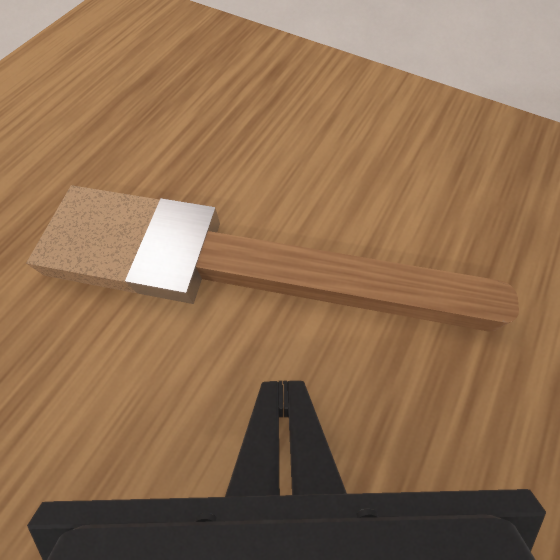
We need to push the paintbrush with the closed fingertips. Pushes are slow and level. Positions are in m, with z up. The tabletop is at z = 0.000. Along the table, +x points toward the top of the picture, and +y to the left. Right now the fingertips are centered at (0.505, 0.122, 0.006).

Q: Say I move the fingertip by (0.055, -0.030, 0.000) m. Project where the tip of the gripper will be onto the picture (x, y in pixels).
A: (350, 255)

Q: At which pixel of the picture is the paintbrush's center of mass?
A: (224, 258)

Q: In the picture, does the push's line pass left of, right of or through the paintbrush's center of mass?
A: Right of it

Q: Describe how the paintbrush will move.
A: It slides, and turns counterclockwise by about 15° (seen from above).

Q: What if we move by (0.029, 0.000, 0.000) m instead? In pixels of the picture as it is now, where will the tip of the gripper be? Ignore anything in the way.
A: (282, 312)

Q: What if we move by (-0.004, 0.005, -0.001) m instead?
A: (269, 396)
